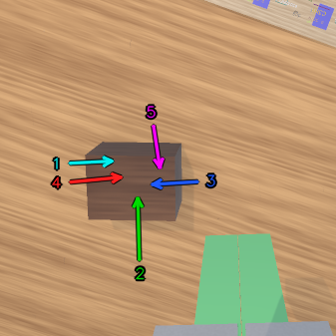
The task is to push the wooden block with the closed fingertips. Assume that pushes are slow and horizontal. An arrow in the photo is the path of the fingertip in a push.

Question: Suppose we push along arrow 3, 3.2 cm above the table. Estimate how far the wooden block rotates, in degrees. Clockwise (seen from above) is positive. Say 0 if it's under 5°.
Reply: 0
